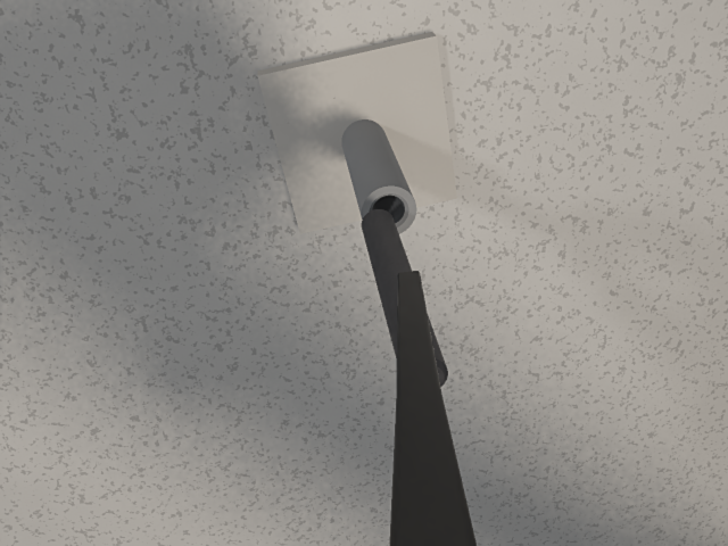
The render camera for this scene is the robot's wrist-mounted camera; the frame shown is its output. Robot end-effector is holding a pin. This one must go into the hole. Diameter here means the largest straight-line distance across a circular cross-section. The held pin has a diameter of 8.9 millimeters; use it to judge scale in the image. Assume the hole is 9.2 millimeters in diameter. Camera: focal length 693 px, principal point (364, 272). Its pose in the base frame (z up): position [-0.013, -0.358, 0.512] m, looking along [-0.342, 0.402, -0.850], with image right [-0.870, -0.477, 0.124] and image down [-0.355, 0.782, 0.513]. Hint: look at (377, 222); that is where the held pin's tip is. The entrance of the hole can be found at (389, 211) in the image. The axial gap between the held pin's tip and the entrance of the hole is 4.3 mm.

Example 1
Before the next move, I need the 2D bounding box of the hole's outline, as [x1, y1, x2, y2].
[372, 196, 405, 226]
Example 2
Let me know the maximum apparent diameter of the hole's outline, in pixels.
33
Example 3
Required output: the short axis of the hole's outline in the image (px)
30
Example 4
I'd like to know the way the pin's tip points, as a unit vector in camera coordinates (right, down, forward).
[-0.12, -0.51, 0.85]
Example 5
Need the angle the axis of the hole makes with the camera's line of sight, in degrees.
28
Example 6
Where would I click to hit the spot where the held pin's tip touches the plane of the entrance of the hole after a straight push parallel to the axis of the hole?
(375, 215)
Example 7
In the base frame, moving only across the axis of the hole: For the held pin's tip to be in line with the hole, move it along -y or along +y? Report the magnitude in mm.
2.6 mm -y
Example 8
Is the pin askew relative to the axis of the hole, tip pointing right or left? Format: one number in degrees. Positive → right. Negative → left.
0
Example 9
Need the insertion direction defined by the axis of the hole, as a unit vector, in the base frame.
[0.00, 0.00, -1.00]
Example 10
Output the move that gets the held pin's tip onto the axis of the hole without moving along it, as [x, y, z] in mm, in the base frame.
[-3.0, -2.6, 0.0]
